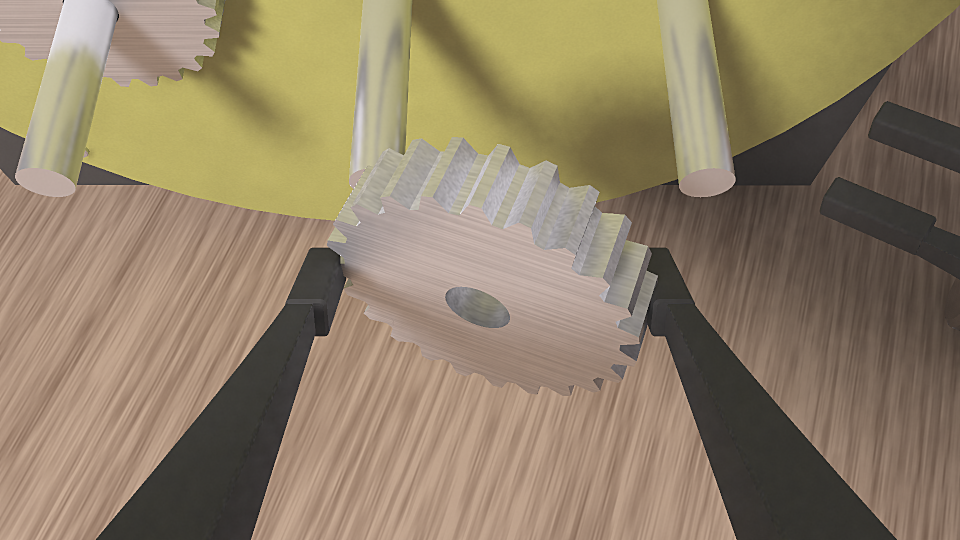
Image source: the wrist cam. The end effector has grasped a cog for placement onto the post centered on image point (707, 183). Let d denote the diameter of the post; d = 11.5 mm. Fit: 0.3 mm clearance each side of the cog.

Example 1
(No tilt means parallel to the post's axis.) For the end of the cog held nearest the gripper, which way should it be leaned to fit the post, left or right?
right
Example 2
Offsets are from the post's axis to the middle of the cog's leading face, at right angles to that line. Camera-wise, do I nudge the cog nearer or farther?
farther
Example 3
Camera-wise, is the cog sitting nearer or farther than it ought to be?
nearer
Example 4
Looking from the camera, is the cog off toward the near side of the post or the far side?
Near side
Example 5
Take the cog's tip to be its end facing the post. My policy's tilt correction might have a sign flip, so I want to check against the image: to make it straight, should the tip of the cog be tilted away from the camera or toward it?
The tip should be tilted toward the camera.
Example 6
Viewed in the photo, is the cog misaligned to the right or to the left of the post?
Left
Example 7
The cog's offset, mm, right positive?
-40.3 mm
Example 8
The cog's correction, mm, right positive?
40.3 mm
